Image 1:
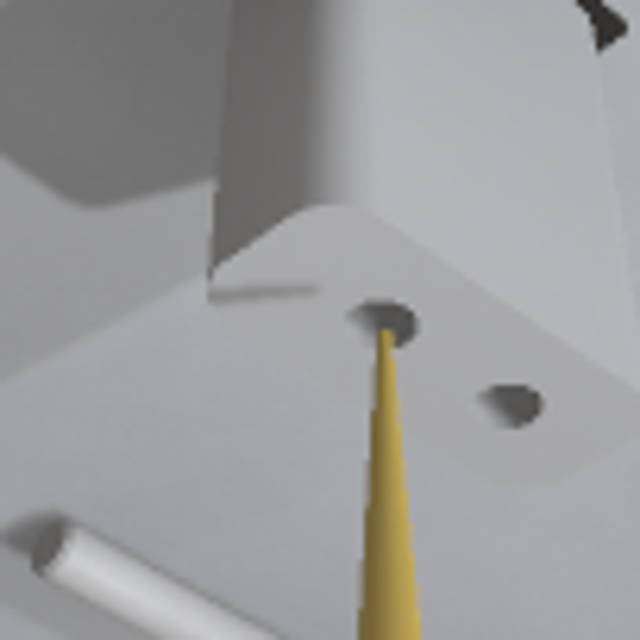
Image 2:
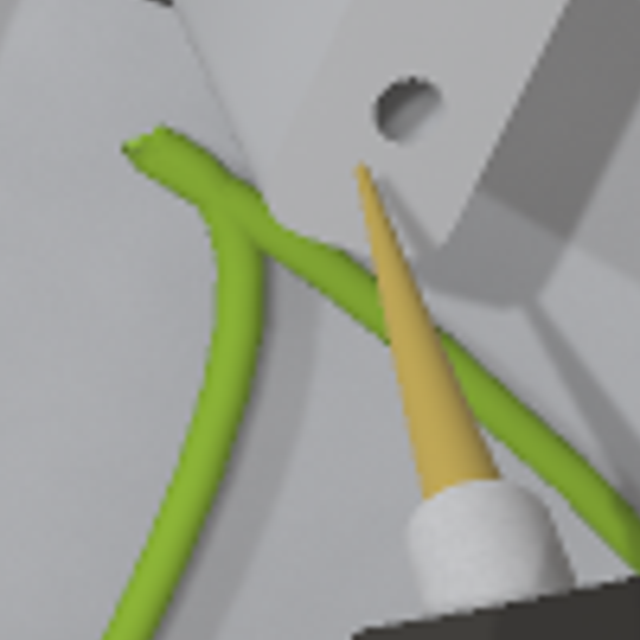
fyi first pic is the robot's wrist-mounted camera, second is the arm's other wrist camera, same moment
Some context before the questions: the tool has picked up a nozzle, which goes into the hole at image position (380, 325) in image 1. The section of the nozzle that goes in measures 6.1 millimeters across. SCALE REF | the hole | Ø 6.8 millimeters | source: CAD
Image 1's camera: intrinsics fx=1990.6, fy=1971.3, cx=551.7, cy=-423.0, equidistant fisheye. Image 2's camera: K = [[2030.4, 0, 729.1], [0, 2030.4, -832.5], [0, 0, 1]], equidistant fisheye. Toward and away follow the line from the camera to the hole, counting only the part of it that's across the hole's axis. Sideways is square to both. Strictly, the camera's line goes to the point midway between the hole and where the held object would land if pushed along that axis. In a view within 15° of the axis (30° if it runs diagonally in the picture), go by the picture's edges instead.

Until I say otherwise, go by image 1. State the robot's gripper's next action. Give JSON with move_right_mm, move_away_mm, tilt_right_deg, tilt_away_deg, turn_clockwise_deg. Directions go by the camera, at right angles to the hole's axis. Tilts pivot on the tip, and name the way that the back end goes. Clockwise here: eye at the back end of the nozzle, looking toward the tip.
{"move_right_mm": -0.3, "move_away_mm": 6.7, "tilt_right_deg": 0, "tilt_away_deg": 7, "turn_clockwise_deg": 0}
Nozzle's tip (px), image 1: [383, 333]
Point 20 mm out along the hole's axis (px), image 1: [383, 496]
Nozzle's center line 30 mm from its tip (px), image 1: [388, 586]
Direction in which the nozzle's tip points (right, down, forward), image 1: [-0.08, -0.32, 0.94]
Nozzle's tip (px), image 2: [362, 169]
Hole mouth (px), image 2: [409, 111]
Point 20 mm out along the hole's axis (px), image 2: [476, 207]
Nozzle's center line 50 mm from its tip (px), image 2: [471, 515]
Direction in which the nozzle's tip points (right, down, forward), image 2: [-0.30, -0.03, 0.95]
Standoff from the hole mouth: 7.0 mm
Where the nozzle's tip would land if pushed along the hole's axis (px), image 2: [342, 136]
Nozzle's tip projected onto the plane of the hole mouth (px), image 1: [382, 275]
